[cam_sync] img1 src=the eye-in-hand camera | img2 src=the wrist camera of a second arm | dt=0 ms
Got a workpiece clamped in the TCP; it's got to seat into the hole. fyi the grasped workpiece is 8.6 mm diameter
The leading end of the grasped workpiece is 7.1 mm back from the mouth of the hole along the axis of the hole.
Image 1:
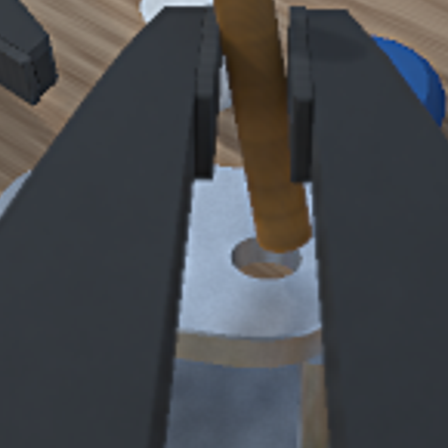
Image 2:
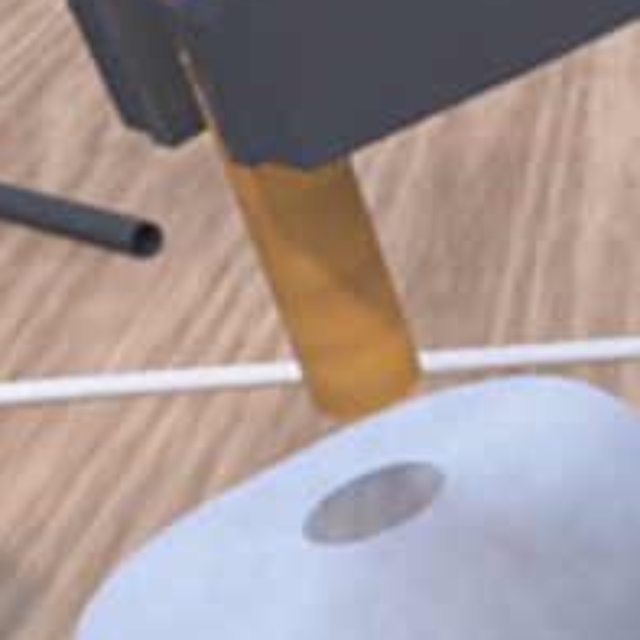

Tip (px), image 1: [284, 235]
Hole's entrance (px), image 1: [266, 257]
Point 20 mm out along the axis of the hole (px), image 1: [268, 145]
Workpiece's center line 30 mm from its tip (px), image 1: [253, 58]
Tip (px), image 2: [367, 385]
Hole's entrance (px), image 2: [373, 502]
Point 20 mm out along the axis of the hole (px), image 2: [267, 266]
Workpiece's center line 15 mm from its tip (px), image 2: [306, 214]
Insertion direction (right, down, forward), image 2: [0.33, 0.83, 0.45]
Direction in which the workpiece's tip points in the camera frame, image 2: [0.24, 0.78, 0.58]
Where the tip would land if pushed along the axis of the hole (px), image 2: [402, 466]
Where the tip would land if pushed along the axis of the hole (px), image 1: [283, 274]
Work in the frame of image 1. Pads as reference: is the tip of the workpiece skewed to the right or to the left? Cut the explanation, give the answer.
Right
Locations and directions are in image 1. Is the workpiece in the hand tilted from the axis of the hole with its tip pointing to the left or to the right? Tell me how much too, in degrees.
Right, 10°
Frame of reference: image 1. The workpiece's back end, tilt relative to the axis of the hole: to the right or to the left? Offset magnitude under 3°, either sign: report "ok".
Left
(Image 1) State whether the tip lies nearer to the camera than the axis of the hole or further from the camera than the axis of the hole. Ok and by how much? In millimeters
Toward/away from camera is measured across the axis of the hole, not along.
Nearer, 4.2 mm
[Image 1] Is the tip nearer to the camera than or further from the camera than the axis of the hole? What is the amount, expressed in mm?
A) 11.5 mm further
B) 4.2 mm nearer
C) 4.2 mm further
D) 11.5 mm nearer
B
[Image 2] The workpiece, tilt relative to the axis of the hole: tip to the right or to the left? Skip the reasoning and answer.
Left
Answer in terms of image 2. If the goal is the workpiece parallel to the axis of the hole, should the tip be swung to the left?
No
